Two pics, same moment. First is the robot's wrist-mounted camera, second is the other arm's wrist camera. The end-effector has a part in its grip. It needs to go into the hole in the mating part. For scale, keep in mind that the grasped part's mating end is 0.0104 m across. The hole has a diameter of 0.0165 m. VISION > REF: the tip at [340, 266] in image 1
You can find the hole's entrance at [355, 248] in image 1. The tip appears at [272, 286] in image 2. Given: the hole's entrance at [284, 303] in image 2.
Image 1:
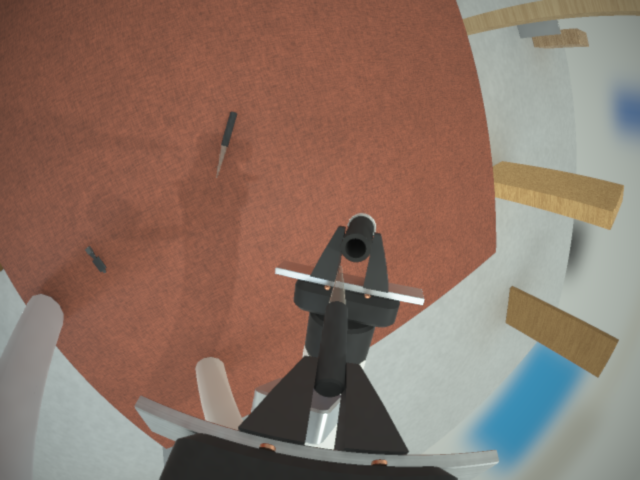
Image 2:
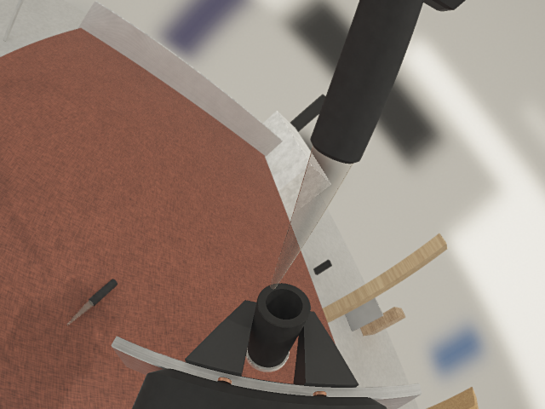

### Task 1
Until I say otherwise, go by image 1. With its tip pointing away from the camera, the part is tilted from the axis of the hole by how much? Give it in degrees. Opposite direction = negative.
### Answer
0
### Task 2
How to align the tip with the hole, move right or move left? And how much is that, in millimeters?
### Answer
right, 6.3 mm
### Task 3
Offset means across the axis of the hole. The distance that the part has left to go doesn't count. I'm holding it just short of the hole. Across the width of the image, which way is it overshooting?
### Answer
To the left.
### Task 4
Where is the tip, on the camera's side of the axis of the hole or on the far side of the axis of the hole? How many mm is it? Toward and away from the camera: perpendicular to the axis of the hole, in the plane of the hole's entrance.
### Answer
far side, 8.8 mm
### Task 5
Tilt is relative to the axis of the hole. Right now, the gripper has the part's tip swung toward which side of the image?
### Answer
Left
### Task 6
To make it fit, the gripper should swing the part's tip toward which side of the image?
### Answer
Right
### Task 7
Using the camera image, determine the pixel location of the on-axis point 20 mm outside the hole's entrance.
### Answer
[352, 258]
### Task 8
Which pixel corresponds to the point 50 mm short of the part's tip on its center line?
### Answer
[337, 306]
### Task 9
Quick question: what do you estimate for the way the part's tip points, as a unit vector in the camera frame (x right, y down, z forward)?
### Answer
[0.10, -0.37, 0.92]
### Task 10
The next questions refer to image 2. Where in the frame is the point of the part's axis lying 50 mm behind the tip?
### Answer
[330, 161]
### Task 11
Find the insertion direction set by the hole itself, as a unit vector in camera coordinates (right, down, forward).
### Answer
[-0.15, 0.83, 0.54]
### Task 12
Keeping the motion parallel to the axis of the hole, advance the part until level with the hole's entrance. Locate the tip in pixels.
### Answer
[265, 315]
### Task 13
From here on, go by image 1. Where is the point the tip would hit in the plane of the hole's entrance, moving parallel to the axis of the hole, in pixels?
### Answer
[344, 255]
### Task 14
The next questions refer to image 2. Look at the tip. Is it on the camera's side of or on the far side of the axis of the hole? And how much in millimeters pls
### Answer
camera's side, 8.8 mm
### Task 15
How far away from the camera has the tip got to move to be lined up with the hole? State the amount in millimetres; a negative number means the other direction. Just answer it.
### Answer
8.8
